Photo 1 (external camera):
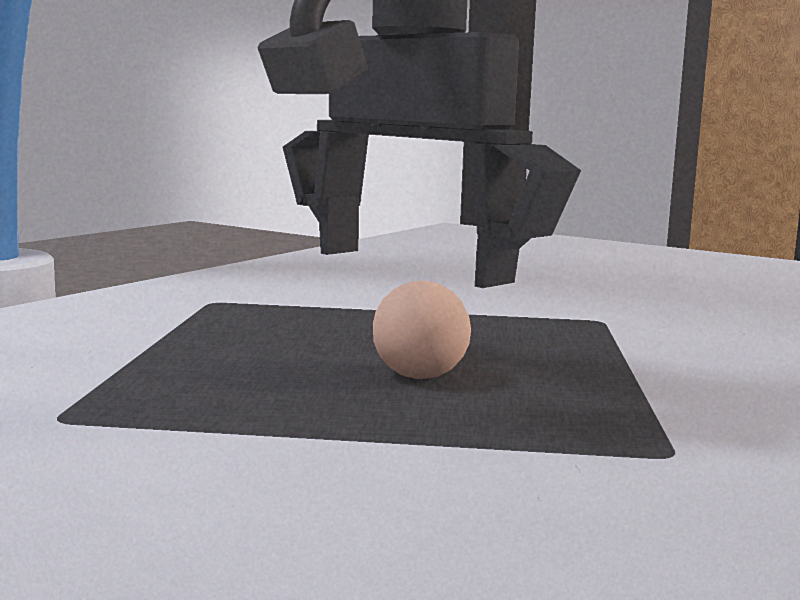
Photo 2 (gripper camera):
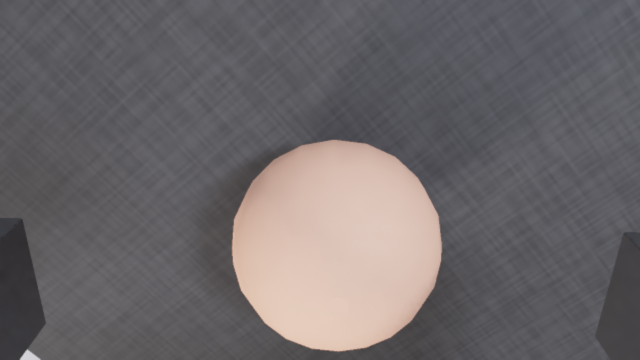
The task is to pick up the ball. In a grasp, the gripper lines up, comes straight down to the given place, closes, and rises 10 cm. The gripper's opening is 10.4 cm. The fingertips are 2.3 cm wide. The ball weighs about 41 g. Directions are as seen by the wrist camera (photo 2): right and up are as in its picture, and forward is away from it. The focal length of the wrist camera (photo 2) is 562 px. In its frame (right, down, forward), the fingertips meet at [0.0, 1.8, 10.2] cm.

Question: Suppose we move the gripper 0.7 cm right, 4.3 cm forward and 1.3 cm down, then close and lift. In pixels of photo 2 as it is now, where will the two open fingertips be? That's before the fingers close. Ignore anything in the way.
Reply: [146, 294] and [551, 304]

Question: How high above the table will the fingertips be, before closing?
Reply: 2.6 cm

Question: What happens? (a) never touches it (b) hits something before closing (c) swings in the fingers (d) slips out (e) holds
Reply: e
